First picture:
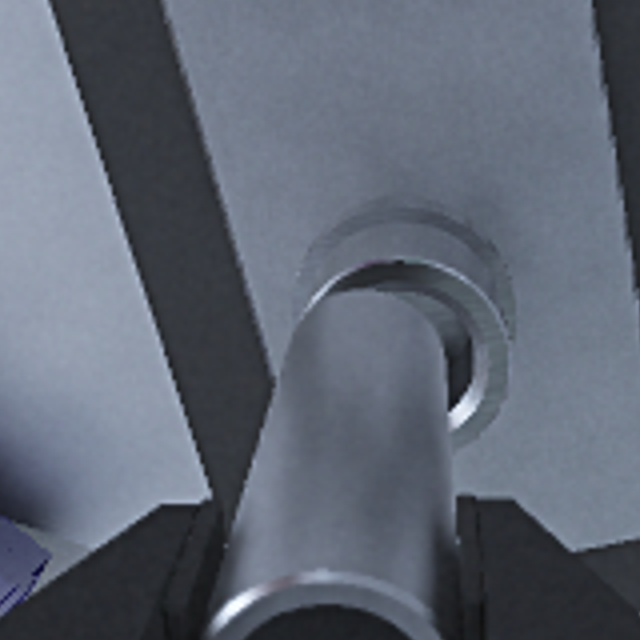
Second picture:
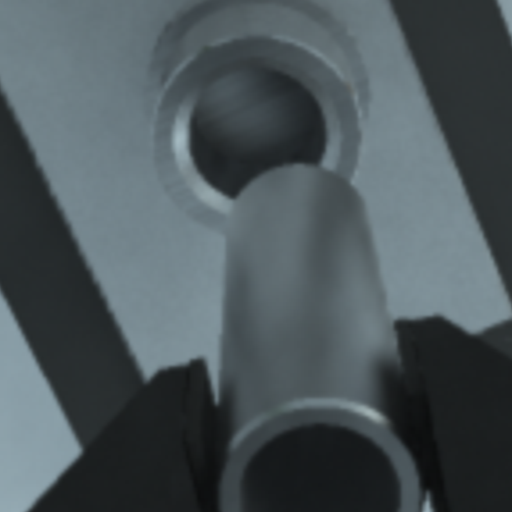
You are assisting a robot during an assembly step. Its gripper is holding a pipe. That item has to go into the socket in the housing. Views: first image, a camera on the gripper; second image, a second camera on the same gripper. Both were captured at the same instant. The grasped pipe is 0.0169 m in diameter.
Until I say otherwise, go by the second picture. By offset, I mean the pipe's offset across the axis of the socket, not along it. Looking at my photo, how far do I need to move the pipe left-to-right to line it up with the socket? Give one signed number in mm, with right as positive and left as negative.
-5 mm

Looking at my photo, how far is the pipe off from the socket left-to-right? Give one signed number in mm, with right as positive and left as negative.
+5 mm

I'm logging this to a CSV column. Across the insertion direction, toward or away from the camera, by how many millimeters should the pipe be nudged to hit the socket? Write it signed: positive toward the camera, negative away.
6

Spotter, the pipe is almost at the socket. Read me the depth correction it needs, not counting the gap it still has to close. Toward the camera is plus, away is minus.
+6 mm

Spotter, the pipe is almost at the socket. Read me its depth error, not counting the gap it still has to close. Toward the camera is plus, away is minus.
-6 mm
